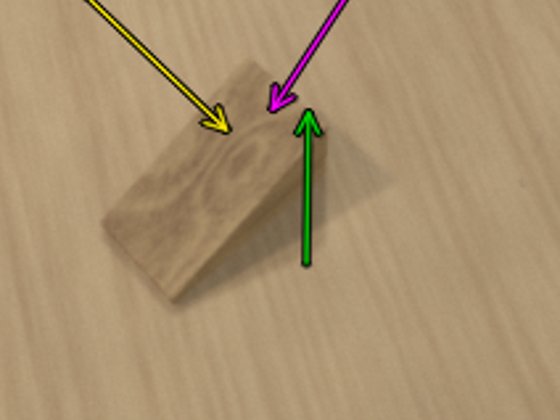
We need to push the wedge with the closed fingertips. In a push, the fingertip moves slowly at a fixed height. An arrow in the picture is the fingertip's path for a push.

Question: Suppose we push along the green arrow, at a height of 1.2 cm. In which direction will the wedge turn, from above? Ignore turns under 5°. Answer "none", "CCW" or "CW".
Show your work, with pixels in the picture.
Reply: The push goes from (306, 263) to (308, 112).
In the picture, it goes mostly up.
The center of mass is at (232, 169). Projected to the push's height, it's at (231, 158).
The push's line passes right of the center of mass.
Pushing up, right of the center of mass, turns it counterclockwise.
Answer: CCW
